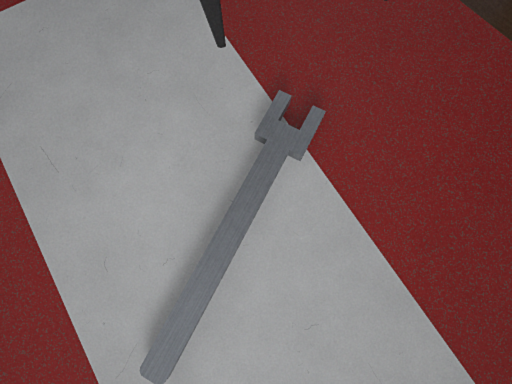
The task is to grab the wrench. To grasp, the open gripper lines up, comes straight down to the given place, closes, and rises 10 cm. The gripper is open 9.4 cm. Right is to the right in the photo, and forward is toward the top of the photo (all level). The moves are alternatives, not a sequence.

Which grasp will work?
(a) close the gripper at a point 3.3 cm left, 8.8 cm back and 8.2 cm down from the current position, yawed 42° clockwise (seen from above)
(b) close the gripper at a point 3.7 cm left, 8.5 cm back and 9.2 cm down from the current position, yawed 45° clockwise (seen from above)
(b)
